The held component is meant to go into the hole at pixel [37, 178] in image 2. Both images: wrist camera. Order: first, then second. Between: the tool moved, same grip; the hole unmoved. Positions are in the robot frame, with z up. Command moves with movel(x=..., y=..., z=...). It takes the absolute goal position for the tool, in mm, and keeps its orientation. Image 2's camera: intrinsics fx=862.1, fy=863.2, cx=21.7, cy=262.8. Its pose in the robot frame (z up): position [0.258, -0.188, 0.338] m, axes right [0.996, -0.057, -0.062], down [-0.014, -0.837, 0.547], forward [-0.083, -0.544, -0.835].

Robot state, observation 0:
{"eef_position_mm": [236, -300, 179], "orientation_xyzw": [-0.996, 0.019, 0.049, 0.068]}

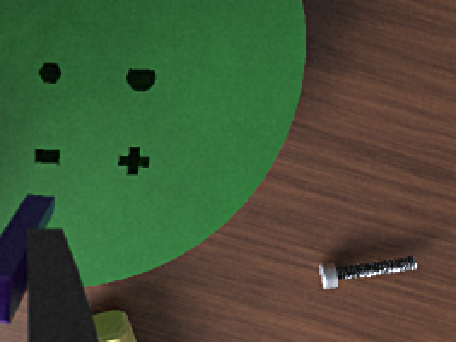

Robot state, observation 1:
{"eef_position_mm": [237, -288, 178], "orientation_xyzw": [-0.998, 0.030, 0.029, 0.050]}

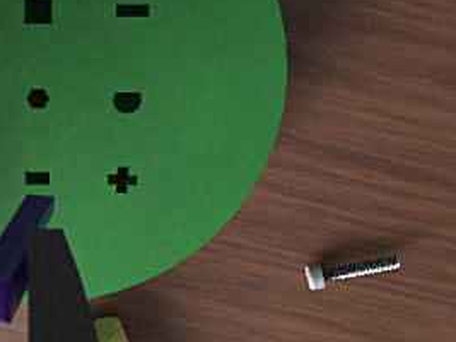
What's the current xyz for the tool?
[237, -288, 178]

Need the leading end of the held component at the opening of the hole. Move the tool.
movel(x=233, y=-306, z=129)

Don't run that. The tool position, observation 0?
[236, -300, 179]
